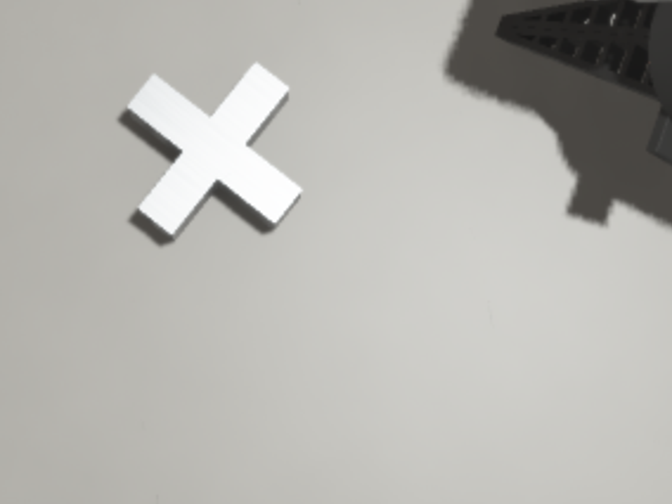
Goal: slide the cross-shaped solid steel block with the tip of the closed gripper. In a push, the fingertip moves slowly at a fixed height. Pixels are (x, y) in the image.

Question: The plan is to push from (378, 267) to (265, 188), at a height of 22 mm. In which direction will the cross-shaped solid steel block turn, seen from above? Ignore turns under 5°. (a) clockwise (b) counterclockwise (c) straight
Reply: c
